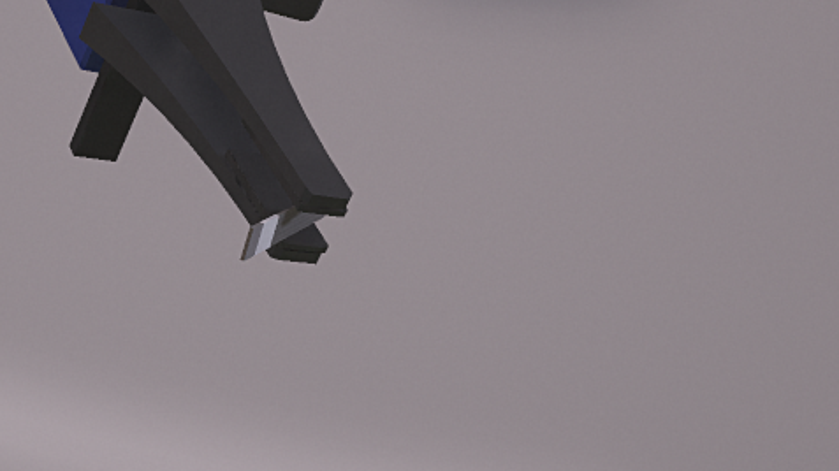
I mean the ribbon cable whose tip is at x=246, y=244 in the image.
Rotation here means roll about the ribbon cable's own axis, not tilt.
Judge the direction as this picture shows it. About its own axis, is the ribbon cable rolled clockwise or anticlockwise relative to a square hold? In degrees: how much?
anticlockwise, 9°
